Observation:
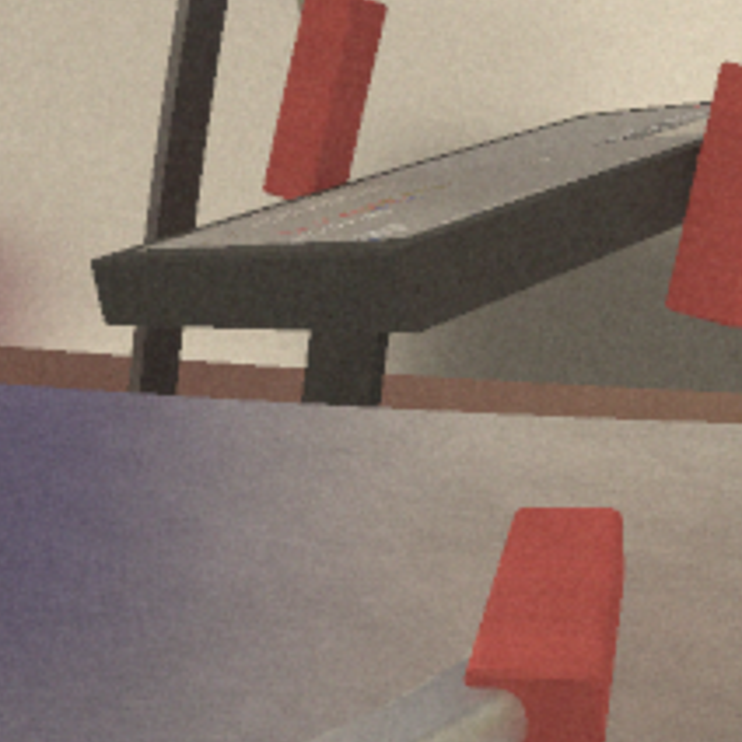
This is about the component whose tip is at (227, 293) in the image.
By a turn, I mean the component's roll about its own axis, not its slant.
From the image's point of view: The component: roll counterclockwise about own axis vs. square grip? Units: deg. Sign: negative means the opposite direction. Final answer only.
+16.2

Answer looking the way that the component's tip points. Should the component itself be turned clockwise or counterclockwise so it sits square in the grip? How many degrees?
16.2° counterclockwise

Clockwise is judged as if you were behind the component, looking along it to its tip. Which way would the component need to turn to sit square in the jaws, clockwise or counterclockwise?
Counterclockwise

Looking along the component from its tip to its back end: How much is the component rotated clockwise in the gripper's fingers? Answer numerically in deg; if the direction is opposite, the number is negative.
-16.2
